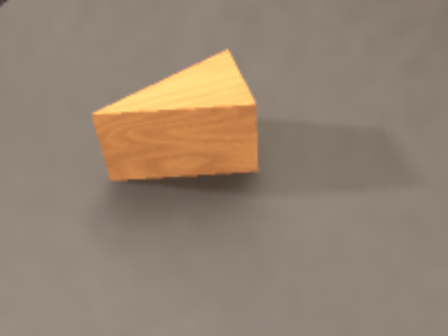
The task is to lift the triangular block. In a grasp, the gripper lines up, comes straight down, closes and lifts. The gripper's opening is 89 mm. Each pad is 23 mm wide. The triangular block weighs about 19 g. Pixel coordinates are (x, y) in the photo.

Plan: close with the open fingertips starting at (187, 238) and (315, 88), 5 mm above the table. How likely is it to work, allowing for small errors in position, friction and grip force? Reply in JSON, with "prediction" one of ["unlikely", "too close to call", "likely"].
{"prediction": "too close to call"}
